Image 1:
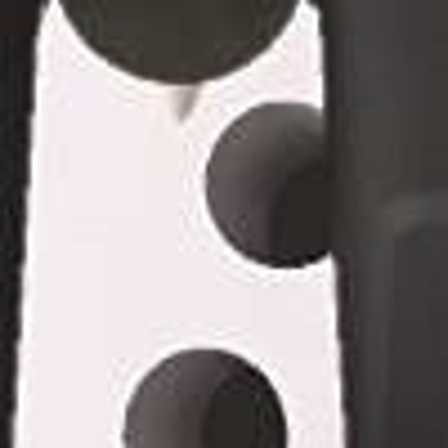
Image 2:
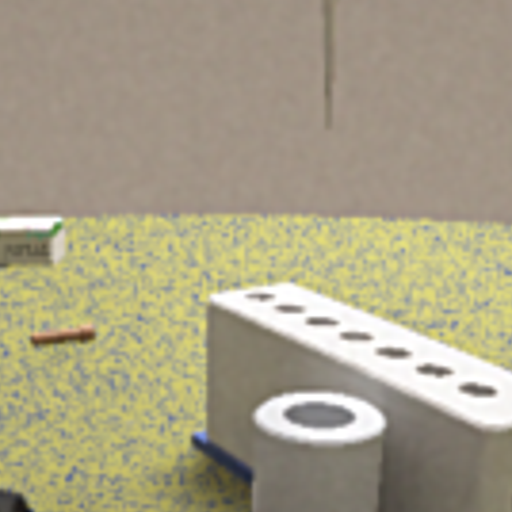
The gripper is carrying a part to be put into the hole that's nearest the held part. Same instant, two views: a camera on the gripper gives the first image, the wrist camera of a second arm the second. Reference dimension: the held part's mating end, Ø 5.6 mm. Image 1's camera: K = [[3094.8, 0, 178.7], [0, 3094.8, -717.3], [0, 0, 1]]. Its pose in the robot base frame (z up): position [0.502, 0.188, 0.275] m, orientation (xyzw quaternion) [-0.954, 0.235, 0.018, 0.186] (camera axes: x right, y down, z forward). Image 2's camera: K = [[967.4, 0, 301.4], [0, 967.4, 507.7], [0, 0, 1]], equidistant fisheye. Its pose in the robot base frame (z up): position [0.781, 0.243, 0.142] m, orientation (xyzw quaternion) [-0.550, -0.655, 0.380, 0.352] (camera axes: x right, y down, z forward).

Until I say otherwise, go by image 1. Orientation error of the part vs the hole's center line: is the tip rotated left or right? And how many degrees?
7° left

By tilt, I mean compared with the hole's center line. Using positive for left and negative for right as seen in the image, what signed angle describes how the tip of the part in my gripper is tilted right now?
7°

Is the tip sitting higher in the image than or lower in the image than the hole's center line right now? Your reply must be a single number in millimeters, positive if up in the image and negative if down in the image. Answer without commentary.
-1

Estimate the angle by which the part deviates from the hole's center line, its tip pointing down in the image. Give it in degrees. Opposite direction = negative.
1

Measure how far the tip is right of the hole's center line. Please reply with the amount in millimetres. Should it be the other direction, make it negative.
0
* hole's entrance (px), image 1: (285, 184)
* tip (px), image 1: (179, 111)
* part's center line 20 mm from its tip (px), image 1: (179, 58)
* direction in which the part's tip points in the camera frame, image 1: [0.00, 0.37, 0.93]
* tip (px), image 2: (329, 129)
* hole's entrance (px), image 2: (321, 321)
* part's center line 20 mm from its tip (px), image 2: (329, 63)
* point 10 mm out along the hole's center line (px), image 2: (323, 291)
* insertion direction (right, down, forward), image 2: [-0.04, 0.89, 0.46]
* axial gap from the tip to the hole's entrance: 60 mm
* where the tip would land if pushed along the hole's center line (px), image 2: (319, 321)
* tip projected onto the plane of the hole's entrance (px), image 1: (286, 197)

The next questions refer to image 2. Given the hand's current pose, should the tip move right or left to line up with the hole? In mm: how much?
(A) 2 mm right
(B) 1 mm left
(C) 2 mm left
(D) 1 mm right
D
